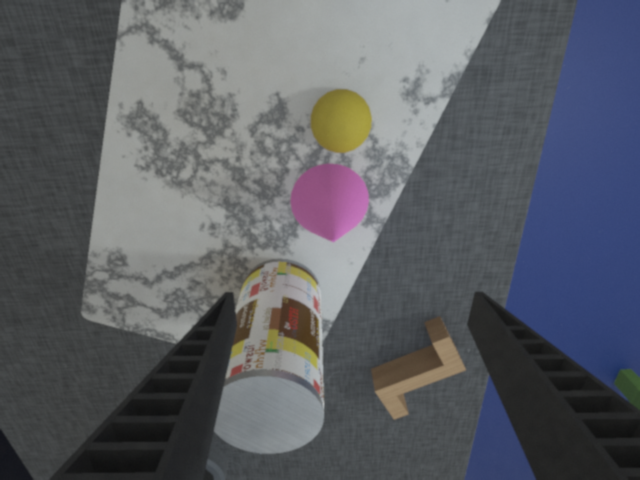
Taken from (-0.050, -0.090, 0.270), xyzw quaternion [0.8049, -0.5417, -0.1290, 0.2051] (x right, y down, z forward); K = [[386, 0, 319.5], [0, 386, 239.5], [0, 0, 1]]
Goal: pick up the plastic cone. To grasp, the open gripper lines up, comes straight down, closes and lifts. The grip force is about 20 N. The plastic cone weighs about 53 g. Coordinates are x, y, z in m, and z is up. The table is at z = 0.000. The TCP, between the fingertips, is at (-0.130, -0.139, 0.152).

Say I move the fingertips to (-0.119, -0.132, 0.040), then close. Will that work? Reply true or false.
false

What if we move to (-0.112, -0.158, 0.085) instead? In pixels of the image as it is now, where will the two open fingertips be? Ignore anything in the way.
(303, 214) and (475, 214)

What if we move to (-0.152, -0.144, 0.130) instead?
(240, 318) and (436, 318)

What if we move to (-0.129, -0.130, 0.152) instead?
(211, 300) and (450, 300)

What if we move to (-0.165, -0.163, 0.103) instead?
(274, 314) and (439, 313)

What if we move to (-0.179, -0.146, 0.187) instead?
(198, 478) and (447, 475)

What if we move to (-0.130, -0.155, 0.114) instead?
(282, 269) and (471, 268)

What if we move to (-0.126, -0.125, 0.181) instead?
(176, 346) and (471, 345)
